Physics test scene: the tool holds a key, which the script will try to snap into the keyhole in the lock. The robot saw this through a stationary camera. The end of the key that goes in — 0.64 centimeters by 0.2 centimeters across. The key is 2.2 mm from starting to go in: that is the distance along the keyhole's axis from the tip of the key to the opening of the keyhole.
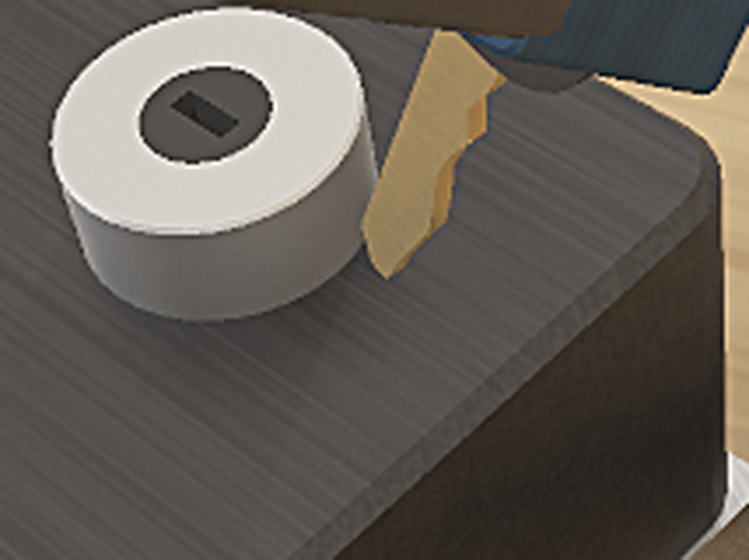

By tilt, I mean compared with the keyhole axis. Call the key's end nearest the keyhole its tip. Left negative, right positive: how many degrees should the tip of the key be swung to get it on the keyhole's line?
19°

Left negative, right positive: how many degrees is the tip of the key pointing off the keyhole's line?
-19°

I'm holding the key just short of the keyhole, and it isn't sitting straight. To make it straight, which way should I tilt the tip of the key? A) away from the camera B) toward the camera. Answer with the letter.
B

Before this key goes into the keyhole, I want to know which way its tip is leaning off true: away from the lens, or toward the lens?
Away from the lens

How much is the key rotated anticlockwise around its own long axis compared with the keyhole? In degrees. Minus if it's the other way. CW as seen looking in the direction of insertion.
-2

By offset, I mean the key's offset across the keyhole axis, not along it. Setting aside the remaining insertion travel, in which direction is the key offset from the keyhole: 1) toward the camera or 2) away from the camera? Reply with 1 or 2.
1

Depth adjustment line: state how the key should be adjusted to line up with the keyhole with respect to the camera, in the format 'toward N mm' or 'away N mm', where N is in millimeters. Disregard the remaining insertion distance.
away 25 mm
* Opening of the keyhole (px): (205, 114)
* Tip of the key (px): (387, 264)
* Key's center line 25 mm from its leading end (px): (465, 74)
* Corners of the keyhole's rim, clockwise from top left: (169, 106), (189, 90), (241, 122), (220, 138)
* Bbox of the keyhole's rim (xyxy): [169, 90, 241, 138]
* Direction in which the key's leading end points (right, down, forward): [-0.20, 0.47, 0.86]
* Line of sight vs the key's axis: 37°
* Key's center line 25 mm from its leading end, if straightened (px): (345, 39)
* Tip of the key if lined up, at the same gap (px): (200, 96)
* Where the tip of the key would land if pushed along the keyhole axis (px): (391, 282)
